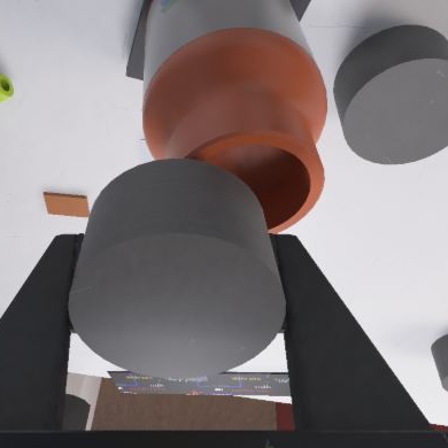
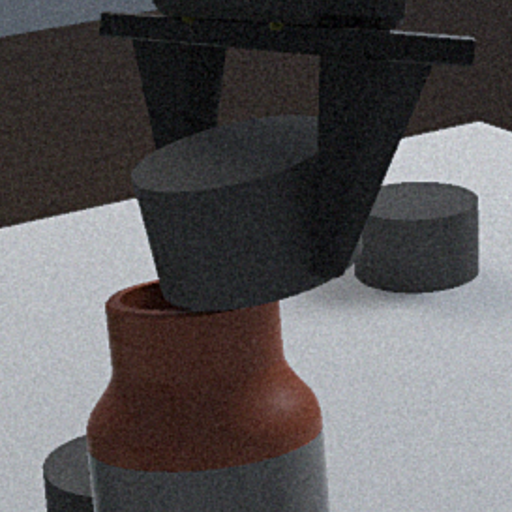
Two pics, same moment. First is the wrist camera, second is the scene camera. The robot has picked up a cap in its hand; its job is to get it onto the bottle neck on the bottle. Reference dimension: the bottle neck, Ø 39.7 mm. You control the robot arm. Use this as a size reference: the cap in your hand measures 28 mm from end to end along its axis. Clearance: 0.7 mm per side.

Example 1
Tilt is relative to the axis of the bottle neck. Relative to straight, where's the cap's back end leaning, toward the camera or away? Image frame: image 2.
It's leaning toward the camera.
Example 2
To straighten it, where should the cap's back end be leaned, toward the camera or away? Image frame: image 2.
It should be leaned away from the camera.
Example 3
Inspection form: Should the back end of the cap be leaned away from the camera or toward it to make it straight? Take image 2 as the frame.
The back end should be leaned 7° away from the camera.
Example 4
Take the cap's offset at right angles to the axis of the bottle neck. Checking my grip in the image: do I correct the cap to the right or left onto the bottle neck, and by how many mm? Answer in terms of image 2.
Left, 16.4 mm
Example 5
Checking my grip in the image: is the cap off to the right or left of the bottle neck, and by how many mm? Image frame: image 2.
Right, 16.4 mm
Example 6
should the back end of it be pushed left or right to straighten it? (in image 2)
right
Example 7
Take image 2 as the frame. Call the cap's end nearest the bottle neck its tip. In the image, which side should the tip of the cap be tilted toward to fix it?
Left
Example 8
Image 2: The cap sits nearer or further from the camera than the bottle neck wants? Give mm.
Nearer, 10.5 mm.
